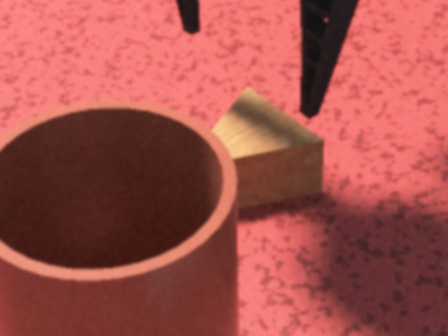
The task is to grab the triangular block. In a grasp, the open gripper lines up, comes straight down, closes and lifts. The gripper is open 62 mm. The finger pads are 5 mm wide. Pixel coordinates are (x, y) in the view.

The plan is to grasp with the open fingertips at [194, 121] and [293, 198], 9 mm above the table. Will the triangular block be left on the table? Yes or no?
No
